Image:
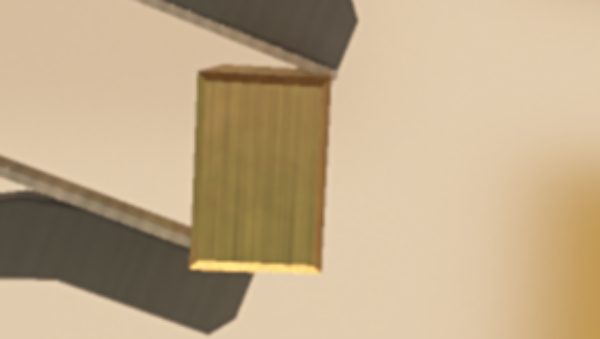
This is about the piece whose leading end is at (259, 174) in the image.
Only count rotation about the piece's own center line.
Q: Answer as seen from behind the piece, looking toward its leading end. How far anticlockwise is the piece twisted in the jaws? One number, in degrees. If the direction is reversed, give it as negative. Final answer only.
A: -19

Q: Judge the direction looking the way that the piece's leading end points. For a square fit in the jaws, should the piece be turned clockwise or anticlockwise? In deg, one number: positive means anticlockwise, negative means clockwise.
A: 19

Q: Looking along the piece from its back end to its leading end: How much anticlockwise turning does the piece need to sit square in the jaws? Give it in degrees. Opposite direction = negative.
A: 19
